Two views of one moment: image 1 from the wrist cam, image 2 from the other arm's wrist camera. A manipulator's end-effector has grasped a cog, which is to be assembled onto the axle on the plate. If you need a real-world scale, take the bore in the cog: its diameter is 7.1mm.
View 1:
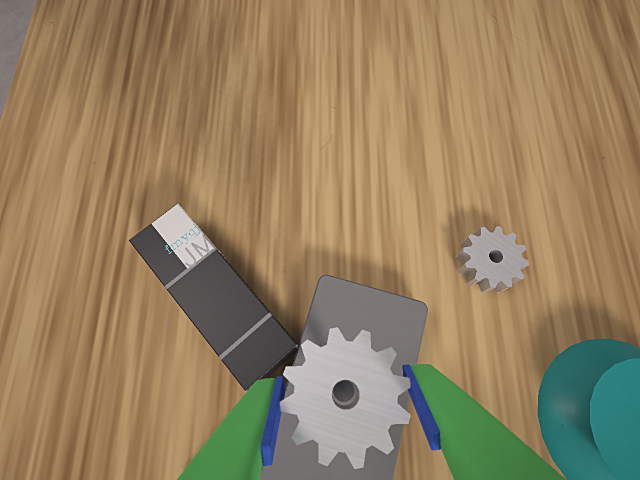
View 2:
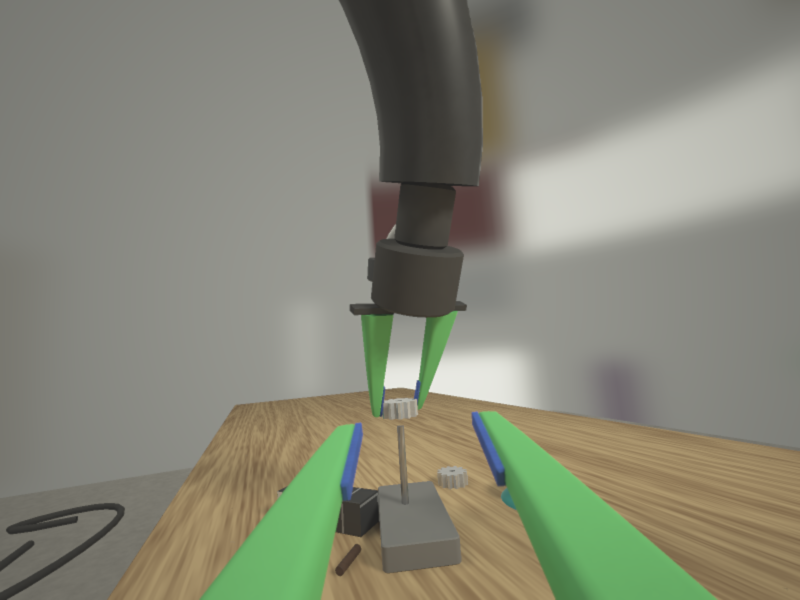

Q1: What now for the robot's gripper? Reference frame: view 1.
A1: It's lined up and straight, so slide it straight on.
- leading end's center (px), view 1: [344, 391]
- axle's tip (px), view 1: [343, 390]
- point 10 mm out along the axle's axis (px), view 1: [344, 391]
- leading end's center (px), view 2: [399, 416]
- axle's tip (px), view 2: [400, 426]
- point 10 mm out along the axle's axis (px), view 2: [399, 414]
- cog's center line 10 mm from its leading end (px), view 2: [398, 404]
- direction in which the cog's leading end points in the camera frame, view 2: [0.07, 0.99, -0.15]
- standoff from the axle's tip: 9 mm
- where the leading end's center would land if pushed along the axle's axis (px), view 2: [400, 426]
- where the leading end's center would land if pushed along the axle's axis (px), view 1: [343, 390]
